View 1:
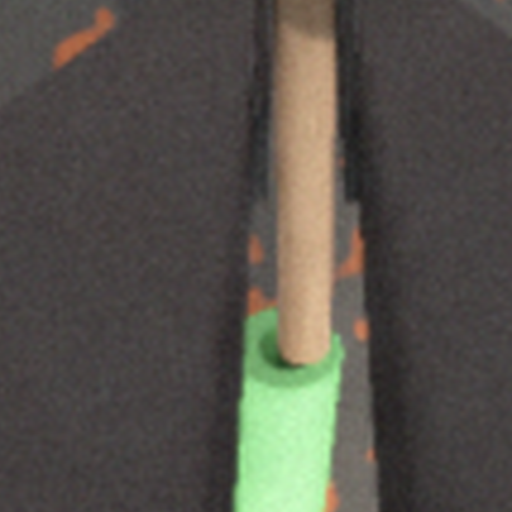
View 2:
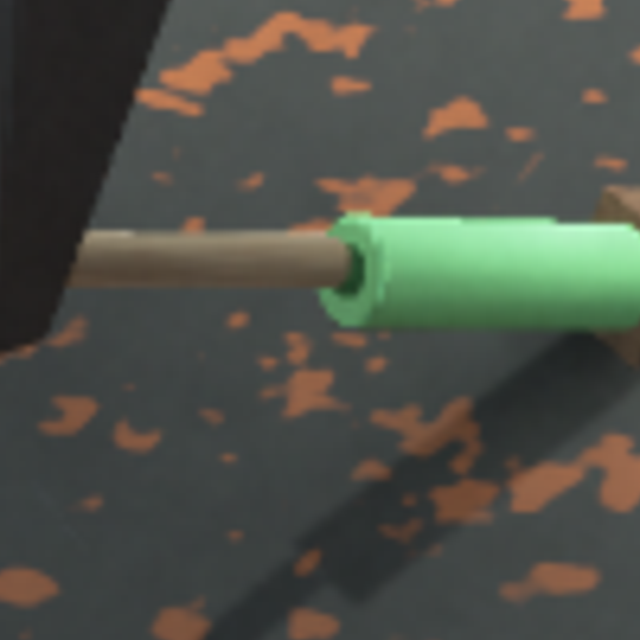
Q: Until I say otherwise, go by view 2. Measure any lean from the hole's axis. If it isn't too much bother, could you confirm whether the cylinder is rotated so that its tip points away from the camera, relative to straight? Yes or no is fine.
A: Yes
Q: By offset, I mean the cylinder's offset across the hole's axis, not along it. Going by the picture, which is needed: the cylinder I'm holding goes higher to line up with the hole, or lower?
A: lower
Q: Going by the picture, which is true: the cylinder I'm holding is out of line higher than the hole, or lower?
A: higher
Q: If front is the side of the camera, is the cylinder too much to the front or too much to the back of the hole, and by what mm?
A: Too much to the back, 1.3 mm.
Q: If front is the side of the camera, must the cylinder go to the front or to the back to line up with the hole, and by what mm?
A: To the front, 1.3 mm.
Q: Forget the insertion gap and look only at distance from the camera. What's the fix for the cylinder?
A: Move it toward the camera.
